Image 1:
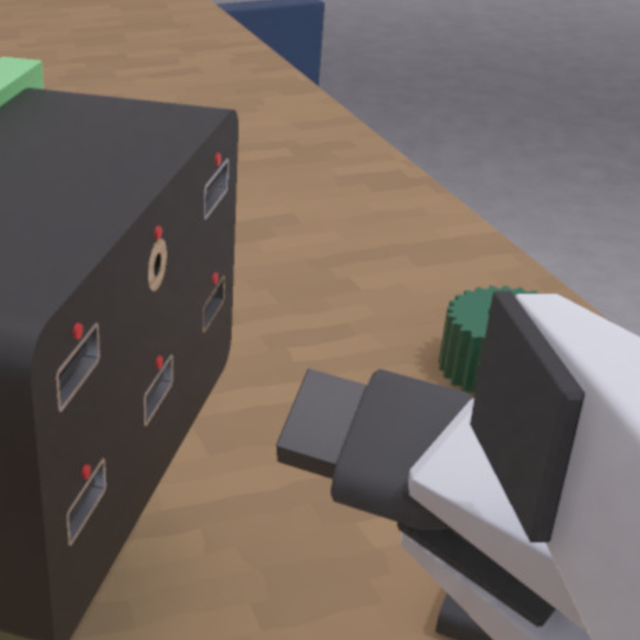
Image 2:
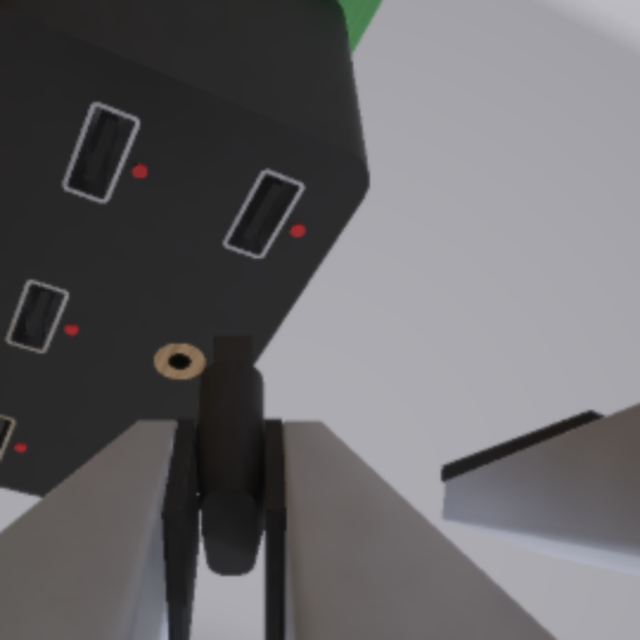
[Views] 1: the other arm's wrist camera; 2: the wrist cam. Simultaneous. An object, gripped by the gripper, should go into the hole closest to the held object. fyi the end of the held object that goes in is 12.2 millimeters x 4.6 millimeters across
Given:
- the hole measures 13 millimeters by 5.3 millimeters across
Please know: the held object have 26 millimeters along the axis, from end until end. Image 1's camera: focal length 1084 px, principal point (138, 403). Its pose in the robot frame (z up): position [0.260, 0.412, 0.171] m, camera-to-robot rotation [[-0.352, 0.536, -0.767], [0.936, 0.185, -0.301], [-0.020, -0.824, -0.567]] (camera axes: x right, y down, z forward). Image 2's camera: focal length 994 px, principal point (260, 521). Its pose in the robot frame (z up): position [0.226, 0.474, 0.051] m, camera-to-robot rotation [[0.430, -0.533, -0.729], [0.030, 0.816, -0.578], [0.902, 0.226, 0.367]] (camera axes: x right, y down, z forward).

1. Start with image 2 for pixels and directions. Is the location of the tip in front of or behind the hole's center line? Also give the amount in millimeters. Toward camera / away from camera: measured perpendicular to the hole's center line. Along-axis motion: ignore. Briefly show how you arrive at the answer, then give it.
Image 2: tip at (234, 373), hole at (262, 215)
Image 1: tip at (291, 414), hole at (78, 366)
Let g be the gap along the axis, d the offset away from image 2's camera, and s the offset to the right in image 2
s ≈ -4.4 mm
In image 2 it looks 18.4 mm out along the axis: 0.61 g + 0.79 d + 0.02 s = 18.4
In image 1 it looks 28.4 mm out along the axis: 0.93 g + 0.17 d - 0.31 s = 28.4
Solving: g = 28.9 mm, d = 1.1 mm
=> Behind, 1.1 mm
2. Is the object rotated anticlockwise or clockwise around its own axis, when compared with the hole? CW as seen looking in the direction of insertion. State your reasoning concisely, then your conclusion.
Across its tip, its midline runs from (215, 373) to (252, 373)
Matched to the hole, that would run from (217, 367) to (251, 380)
So it's rolled about 25° anticlockwise
=> Anticlockwise
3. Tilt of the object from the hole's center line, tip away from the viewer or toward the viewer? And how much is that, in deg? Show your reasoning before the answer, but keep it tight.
Tip at (234, 373)
20 mm back along its center line: (231, 493)
If it were straight, that would be at (237, 504)
The difference has a component of 10.5 px toward the viewer
At about 5.38 px/mm, that's 10.5 / 5.38 = 2.0 mm
Its back end leans asin(2.0 / 20) = 6° that way, so its tip points away from the viewer
=> Away, 6 degrees
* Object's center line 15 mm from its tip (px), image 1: (404, 448)
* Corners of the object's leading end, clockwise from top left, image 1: (307, 367), (307, 385), (276, 462), (275, 445)
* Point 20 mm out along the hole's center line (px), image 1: (221, 393)
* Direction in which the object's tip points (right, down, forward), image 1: [-0.91, -0.28, 0.32]
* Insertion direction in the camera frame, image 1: [-0.94, -0.18, 0.30]
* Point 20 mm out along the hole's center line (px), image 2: (267, 316)
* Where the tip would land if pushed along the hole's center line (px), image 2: (231, 224)
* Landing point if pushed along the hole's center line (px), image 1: (88, 375)
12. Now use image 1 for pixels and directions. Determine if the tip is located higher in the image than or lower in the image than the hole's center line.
Lower
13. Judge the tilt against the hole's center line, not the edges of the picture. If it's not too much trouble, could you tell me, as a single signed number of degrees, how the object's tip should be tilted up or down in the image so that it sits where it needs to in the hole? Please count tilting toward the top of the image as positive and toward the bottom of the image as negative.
-6°
